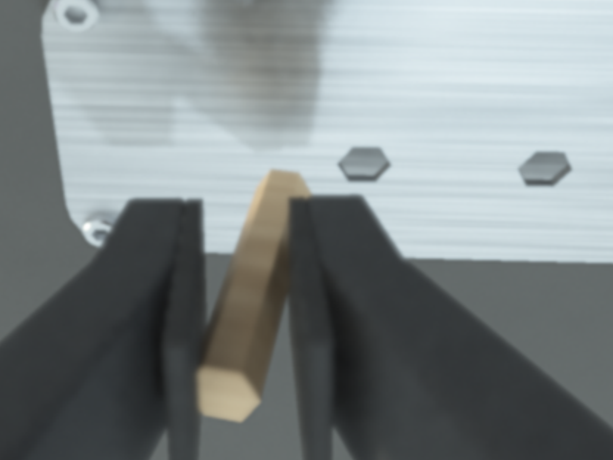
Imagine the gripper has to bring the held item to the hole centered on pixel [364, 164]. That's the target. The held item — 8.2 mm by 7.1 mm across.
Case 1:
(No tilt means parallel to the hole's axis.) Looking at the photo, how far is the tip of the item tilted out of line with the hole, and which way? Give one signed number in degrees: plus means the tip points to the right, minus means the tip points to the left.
10°
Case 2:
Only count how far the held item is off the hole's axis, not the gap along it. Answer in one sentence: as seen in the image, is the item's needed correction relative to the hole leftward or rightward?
Its needed correction is rightward.
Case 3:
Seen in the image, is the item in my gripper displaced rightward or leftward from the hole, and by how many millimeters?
Leftward, 12.2 mm
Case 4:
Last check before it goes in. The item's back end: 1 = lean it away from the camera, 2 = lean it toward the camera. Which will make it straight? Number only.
1
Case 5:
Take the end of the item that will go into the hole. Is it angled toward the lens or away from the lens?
Away from the lens
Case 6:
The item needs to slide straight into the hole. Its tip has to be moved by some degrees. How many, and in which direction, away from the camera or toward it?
10 degrees, toward the camera.
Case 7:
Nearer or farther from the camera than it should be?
nearer
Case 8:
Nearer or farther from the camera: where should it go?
farther
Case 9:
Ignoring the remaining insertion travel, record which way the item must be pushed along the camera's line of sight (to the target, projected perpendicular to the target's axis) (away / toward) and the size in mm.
Away, 4.9 mm
